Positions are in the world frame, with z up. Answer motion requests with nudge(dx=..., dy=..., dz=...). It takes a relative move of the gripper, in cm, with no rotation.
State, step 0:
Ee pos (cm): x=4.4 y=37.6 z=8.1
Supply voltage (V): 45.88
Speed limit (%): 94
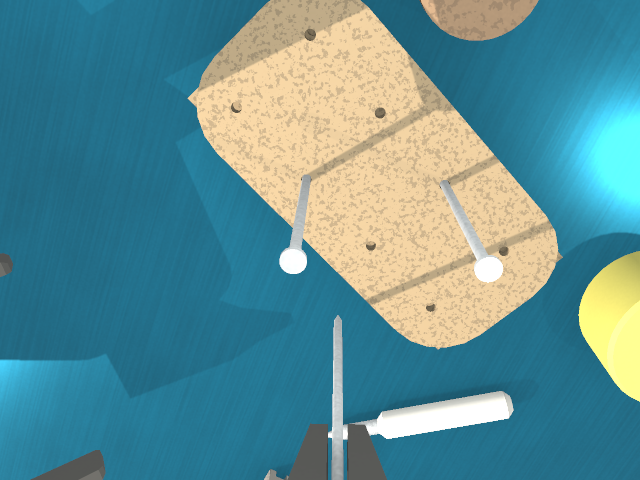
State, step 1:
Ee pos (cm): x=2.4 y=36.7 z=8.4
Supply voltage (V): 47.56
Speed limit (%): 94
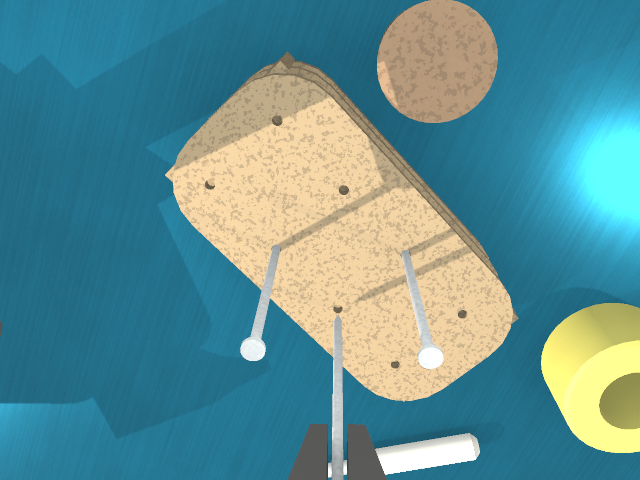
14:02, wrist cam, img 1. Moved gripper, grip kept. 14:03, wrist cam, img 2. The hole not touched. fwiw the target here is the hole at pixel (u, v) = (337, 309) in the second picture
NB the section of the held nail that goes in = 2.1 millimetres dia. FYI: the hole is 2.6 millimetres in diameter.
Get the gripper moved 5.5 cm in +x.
nudge(dx=5.5, dy=0.0, dz=0.0)

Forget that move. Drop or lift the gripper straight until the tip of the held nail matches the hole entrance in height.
nudge(dx=0.0, dy=0.0, dz=-0.3)

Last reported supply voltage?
47.56 V

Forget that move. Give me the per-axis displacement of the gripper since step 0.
x=-2.0 y=-0.9 z=0.3
